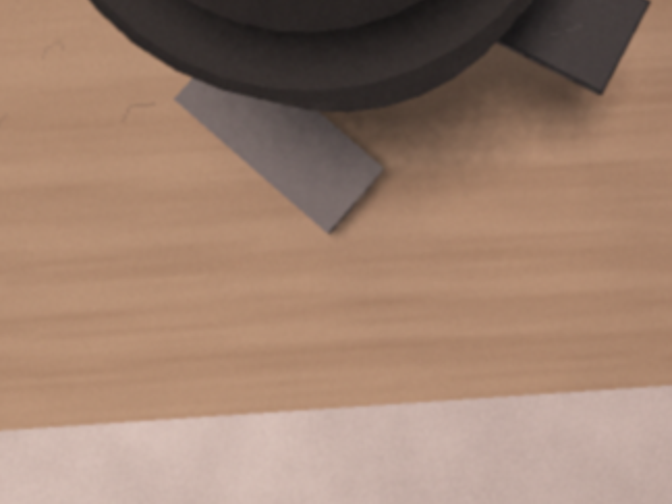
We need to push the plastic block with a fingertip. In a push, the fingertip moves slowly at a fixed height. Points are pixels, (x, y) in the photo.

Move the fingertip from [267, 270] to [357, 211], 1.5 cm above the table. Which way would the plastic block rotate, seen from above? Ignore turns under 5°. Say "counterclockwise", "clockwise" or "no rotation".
counterclockwise
